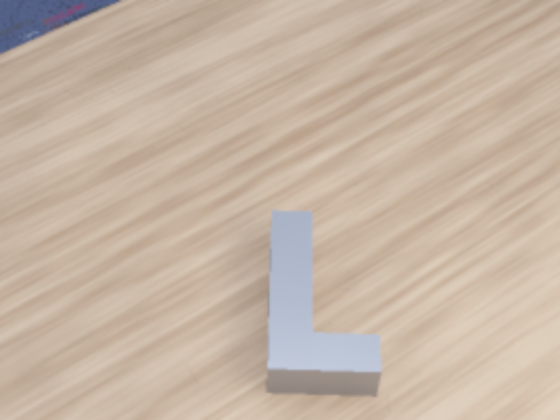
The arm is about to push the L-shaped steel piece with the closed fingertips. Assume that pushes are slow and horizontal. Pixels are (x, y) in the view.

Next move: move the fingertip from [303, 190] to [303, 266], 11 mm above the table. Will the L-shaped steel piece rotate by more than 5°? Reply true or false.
false
